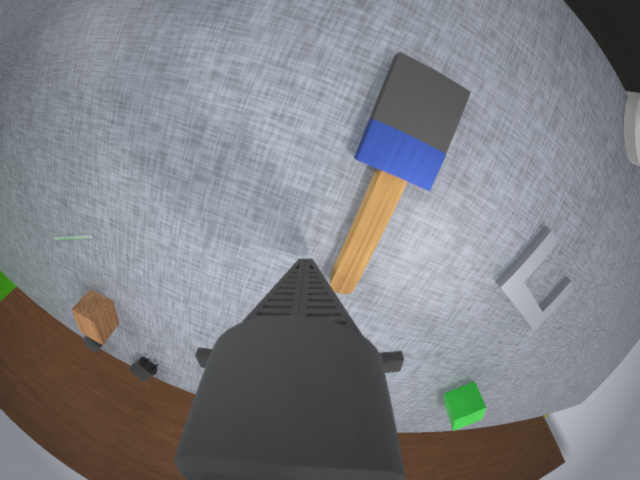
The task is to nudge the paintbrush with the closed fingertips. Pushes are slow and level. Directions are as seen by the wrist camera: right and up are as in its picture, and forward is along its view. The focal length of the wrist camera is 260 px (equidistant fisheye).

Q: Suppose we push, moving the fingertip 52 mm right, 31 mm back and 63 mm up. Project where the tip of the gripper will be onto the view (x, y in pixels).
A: (388, 159)

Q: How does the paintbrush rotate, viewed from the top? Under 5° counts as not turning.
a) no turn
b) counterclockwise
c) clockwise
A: a
